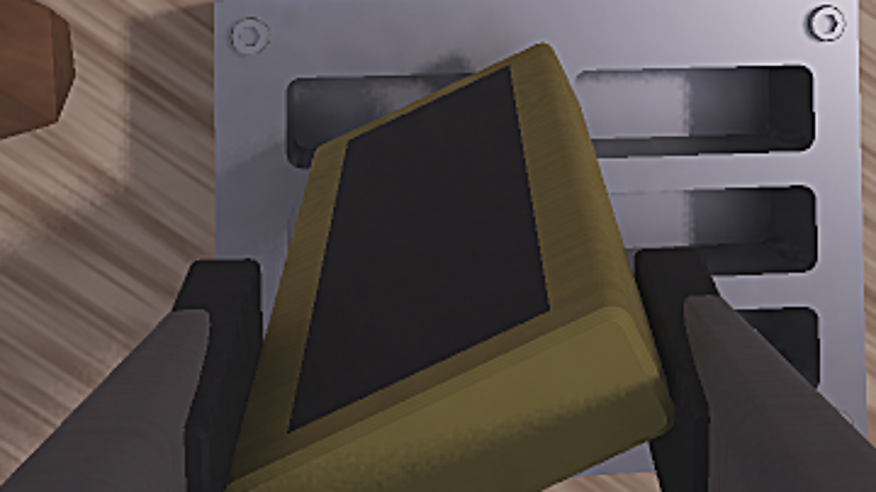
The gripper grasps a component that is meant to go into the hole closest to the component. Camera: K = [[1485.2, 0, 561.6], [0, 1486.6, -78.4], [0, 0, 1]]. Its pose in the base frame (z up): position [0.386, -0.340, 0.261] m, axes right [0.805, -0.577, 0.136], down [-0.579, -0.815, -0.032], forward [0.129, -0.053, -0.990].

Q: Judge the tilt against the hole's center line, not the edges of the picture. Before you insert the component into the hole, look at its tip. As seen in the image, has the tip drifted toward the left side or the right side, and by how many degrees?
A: The right side, 3.2 degrees
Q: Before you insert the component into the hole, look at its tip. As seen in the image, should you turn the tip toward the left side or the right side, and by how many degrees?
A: The left side, 3.2 degrees
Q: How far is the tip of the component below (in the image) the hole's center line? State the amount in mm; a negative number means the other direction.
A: 0
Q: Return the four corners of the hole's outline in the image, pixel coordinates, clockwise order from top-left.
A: [285, 78], [539, 71], [540, 160], [286, 169]
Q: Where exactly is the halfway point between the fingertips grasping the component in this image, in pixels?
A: [449, 324]
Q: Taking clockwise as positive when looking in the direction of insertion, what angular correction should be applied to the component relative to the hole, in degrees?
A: 25.1°
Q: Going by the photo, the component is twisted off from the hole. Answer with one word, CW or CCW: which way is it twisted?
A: CCW
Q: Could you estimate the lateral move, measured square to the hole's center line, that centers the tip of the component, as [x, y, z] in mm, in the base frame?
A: [-3.4, 2.7, 0.0]
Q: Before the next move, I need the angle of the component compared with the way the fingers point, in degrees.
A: 0.0 degrees
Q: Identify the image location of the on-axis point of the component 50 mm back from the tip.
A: [449, 266]
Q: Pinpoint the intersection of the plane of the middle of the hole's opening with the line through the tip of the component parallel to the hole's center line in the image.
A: [442, 120]
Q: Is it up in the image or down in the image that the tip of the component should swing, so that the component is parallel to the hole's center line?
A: down
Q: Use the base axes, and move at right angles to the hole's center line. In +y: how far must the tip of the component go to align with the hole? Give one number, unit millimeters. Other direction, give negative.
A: 3
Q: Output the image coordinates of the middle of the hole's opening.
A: [414, 119]
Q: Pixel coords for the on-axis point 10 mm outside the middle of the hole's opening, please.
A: [416, 126]
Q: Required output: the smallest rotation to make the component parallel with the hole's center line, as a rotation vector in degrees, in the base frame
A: [-7, 9, 0]
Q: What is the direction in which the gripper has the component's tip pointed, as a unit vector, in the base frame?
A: [0.16, 0.13, -0.98]
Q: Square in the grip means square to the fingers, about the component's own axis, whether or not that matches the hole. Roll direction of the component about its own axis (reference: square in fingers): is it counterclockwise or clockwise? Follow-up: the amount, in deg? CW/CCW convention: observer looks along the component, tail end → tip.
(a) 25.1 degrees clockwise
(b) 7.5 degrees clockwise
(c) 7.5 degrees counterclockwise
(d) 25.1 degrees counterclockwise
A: d
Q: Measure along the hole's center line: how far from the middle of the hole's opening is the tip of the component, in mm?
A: Hard to tell from nearly end-on: probably 1 to 25 mm. A look from the side would help.
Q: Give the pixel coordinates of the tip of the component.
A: [448, 131]
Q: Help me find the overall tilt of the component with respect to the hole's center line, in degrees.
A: 11.8 degrees
